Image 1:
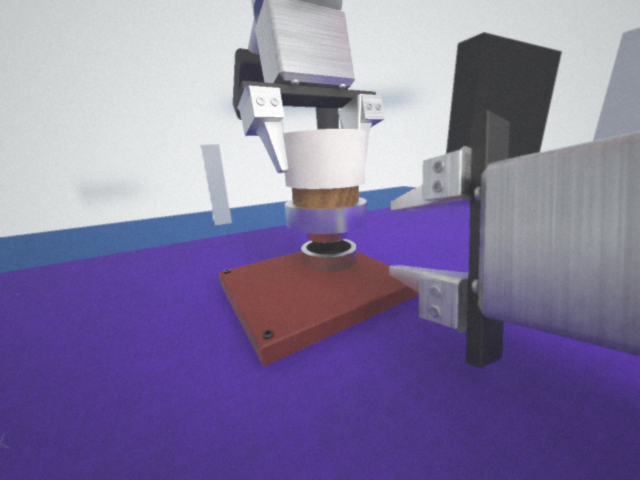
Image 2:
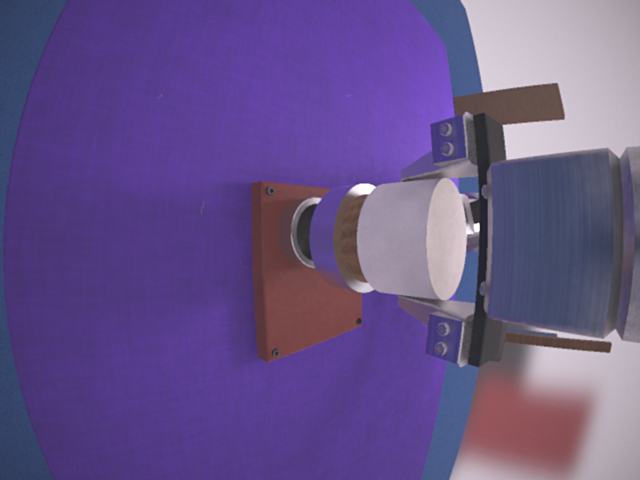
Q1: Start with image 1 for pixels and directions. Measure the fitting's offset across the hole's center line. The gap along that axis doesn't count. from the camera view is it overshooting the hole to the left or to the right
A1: to the left

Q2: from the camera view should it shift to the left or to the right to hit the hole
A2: to the right

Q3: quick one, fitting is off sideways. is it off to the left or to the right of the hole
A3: to the left

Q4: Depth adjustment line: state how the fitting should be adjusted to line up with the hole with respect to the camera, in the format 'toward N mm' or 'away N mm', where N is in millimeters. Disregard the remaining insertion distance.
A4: away 4 mm

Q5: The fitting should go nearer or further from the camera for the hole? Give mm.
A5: Further, 4 mm.
